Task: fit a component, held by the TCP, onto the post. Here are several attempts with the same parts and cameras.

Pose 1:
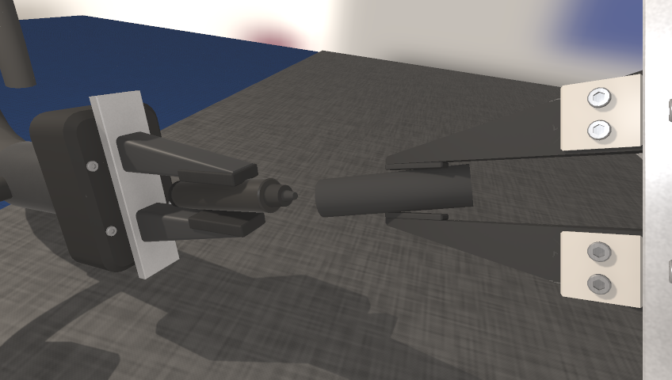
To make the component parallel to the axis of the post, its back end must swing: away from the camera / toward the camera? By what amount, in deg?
21 deg toward
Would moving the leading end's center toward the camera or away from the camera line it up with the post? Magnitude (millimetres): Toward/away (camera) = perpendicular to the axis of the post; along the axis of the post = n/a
2.3 mm toward
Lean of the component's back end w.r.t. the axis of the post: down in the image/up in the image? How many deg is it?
6 deg up

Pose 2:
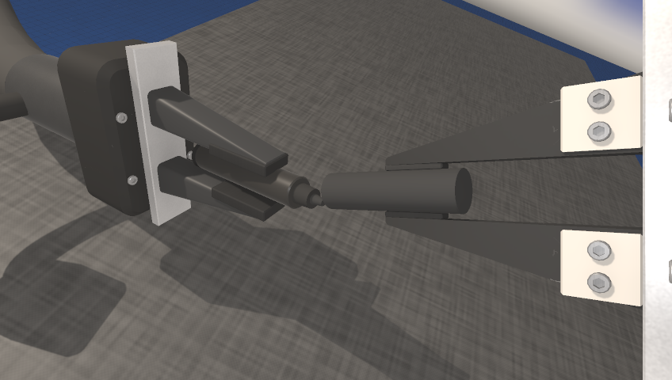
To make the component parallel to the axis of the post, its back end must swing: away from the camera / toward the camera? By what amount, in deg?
6 deg away
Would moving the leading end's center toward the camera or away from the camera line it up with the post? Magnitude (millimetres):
2.5 mm away
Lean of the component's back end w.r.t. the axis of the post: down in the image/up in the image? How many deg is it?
16 deg up

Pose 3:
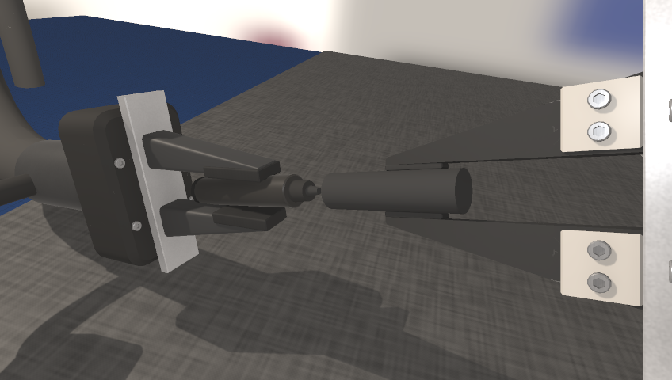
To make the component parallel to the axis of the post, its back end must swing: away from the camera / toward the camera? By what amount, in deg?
0 deg
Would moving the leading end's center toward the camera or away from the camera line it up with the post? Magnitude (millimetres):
0.0 mm
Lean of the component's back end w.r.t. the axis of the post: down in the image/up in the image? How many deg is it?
0 deg

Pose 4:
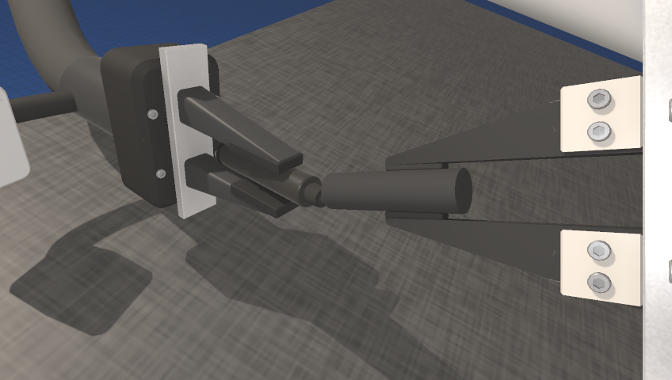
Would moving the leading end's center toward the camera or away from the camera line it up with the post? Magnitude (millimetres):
5.2 mm away
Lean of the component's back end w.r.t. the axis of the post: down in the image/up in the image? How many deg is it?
18 deg up

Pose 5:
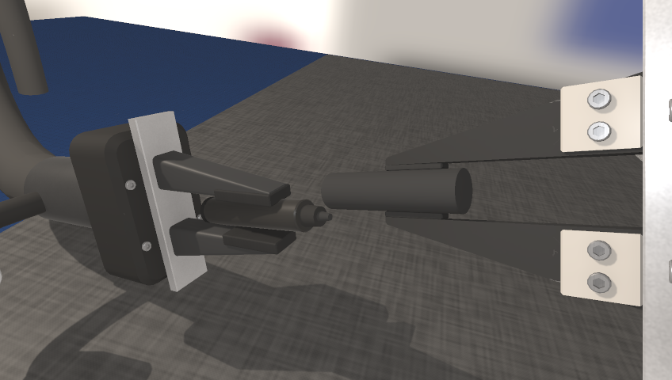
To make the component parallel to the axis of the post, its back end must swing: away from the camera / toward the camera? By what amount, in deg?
0 deg
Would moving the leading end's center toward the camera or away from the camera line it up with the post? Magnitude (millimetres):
4.4 mm away
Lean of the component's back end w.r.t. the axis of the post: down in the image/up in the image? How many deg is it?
0 deg

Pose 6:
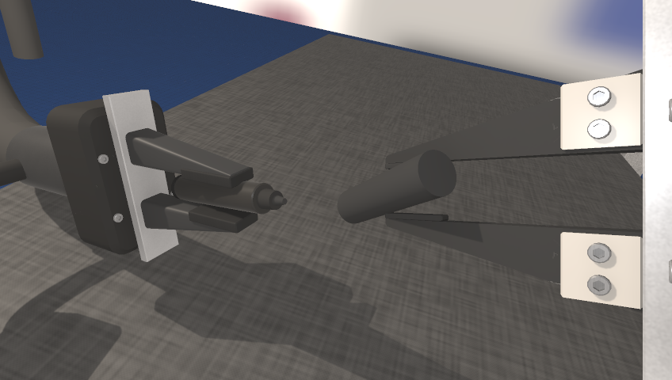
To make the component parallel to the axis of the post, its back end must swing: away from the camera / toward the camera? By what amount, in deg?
26 deg away
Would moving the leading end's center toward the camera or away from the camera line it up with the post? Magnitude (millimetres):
10.9 mm toward
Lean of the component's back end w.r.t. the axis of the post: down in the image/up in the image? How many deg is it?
14 deg up

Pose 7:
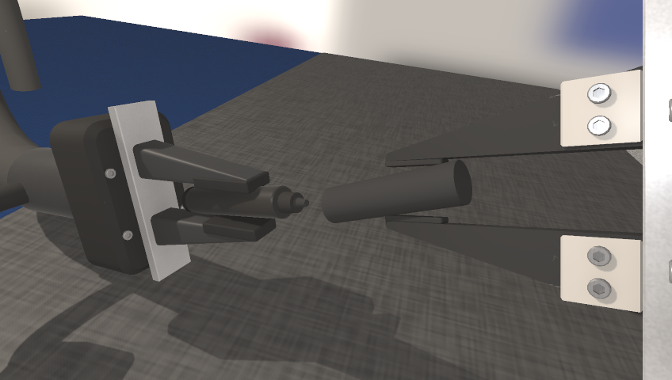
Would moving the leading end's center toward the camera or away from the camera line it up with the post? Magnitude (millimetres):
1.9 mm toward
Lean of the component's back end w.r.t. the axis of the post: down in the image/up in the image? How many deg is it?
9 deg up

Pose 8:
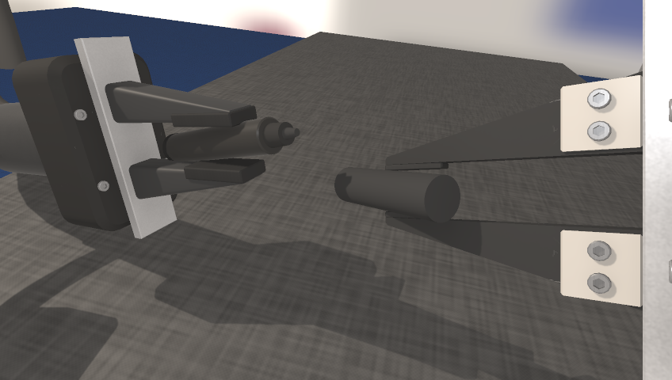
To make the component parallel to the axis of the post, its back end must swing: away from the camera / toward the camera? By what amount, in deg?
22 deg away
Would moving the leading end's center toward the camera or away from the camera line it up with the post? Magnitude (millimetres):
25.7 mm toward
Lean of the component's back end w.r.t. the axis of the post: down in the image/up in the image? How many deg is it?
3 deg down
